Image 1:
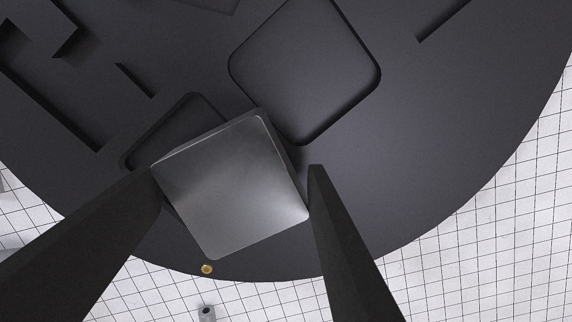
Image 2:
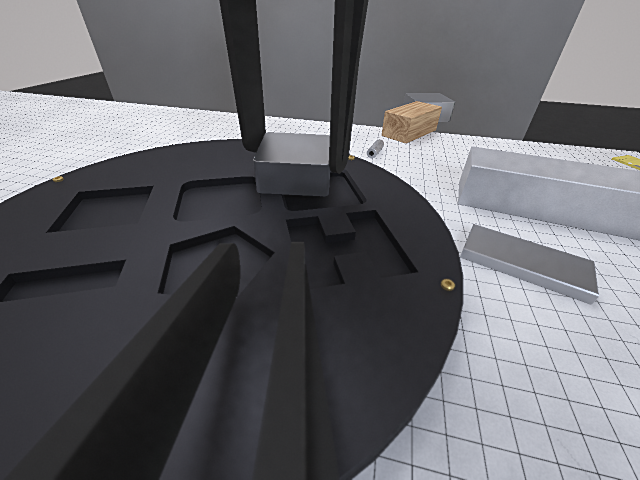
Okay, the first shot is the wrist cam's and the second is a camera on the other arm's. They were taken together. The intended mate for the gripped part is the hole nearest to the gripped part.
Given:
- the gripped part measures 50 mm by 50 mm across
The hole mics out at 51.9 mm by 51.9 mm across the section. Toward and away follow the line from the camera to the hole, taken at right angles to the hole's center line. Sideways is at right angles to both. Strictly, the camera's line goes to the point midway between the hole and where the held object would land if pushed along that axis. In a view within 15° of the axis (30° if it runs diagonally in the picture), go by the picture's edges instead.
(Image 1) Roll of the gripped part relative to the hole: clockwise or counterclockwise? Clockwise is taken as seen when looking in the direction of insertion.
Clockwise

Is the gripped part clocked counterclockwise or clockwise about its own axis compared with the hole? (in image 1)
Clockwise

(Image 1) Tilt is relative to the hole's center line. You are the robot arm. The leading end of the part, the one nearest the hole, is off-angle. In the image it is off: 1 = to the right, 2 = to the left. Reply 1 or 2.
1

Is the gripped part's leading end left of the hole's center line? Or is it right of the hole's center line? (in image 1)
Right

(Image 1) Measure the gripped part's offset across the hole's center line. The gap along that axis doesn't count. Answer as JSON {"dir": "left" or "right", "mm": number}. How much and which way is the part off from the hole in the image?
{"dir": "right", "mm": 19.8}

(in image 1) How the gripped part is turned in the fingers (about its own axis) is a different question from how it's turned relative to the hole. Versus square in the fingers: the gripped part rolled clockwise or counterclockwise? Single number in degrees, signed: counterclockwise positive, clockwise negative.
+25
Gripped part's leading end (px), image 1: (240, 173)
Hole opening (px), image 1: (196, 168)
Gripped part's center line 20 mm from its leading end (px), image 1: (233, 189)
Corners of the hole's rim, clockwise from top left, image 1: (118, 164), (194, 91), (271, 172), (198, 233)
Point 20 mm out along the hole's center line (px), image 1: (184, 185)
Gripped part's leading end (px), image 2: (295, 177)
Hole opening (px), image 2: (319, 187)
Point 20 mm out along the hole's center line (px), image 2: (319, 160)
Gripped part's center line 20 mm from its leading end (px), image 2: (295, 151)
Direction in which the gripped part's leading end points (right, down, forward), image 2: [-0.04, 0.76, 0.65]
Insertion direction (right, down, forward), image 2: [-0.02, 0.78, 0.62]
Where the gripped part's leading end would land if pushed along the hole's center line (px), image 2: (295, 179)
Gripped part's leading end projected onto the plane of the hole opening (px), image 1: (240, 172)

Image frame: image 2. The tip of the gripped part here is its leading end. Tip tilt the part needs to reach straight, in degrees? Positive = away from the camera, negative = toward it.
-2°
